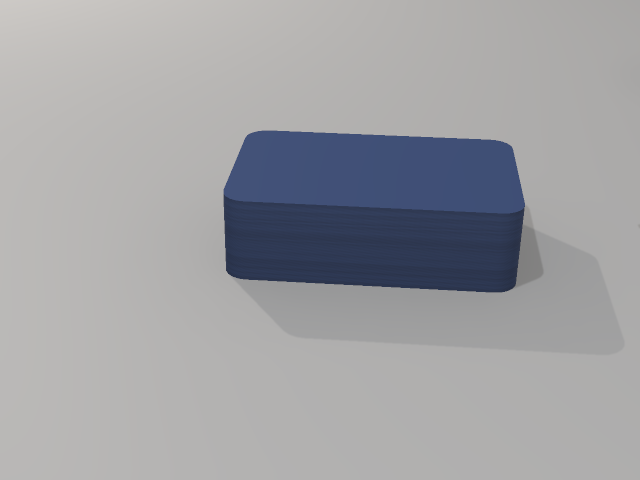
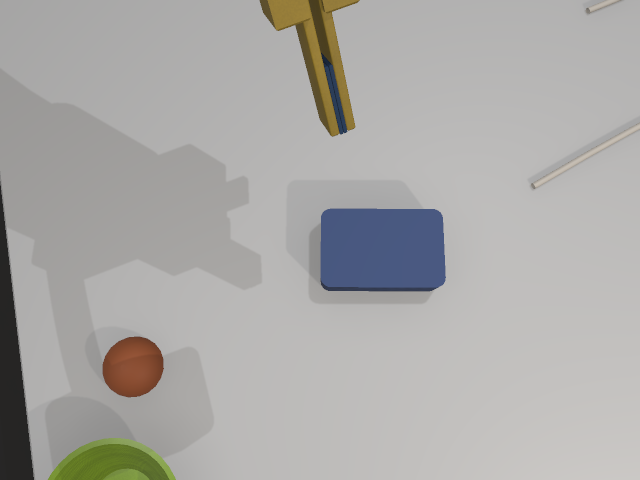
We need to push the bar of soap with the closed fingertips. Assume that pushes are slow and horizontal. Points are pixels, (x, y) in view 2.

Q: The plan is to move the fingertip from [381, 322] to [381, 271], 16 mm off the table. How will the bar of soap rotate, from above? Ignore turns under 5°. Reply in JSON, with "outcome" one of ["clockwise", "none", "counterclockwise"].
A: {"outcome": "none"}
